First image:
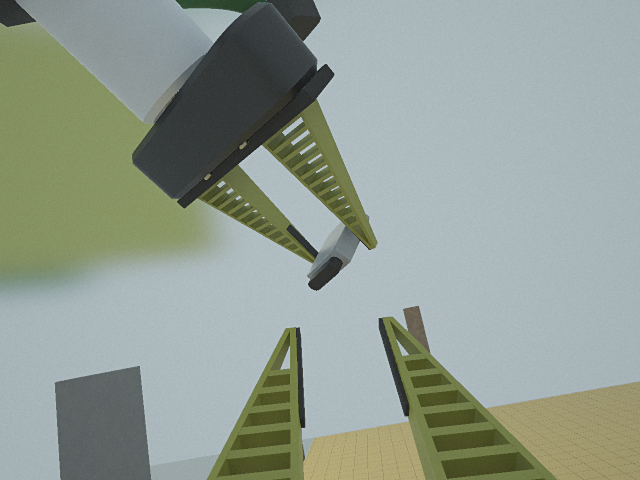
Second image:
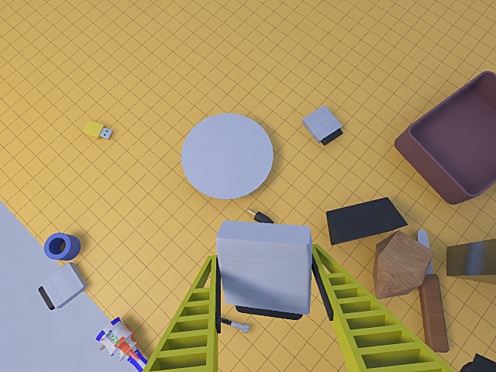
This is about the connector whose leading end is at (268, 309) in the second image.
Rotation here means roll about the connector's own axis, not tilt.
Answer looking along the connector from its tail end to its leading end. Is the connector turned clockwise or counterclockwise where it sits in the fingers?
clockwise
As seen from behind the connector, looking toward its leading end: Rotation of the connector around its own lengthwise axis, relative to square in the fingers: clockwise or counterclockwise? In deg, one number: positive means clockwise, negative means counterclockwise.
17
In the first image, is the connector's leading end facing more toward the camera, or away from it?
toward
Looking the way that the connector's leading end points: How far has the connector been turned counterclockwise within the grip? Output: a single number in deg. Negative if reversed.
-17
